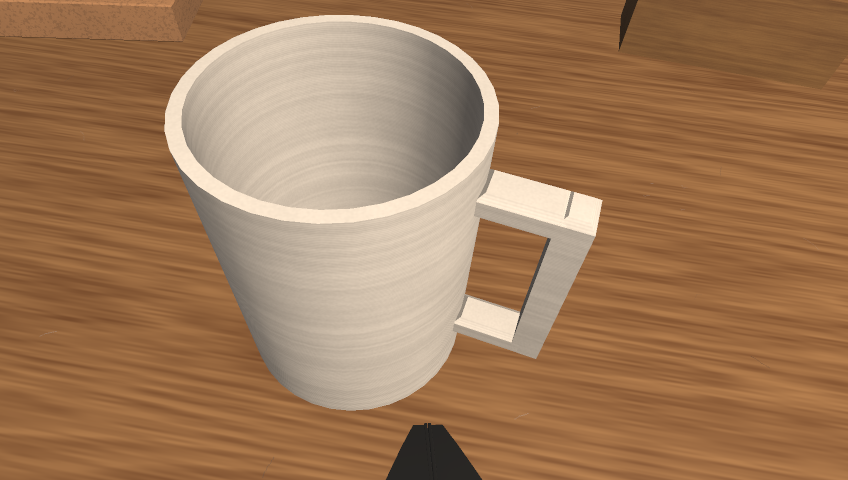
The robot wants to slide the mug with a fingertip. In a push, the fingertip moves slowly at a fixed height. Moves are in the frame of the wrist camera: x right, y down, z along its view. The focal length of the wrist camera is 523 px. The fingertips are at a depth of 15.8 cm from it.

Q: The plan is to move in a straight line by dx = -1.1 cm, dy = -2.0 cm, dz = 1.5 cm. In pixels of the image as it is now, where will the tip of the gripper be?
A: [393, 355]

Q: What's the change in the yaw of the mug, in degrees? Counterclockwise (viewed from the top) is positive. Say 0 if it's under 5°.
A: 0

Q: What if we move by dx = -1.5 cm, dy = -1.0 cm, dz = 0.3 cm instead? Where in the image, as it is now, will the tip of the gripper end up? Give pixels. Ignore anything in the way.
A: [377, 396]

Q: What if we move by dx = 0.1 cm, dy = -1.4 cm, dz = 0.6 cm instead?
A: [431, 380]

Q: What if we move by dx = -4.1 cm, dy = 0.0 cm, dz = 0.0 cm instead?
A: [291, 433]
